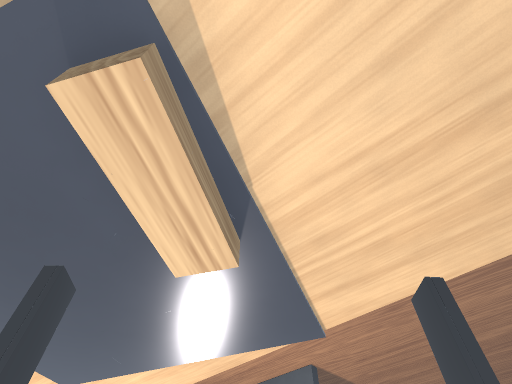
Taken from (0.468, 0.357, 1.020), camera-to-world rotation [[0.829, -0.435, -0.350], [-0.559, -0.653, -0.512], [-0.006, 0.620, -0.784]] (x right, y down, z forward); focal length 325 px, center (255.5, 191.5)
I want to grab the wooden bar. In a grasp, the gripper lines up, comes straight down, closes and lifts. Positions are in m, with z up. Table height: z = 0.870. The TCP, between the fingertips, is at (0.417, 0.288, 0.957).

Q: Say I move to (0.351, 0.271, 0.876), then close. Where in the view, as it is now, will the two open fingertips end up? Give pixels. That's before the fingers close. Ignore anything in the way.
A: (85, 218) and (265, 224)

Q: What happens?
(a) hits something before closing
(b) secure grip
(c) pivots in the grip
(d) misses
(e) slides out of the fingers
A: b

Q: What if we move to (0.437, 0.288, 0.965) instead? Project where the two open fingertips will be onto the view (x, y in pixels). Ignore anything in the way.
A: (104, 275) and (499, 288)

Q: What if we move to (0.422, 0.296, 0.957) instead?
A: (57, 257) and (424, 268)

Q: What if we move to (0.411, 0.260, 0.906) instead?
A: (158, 224) and (380, 232)

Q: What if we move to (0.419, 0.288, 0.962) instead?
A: (64, 289) and (427, 300)
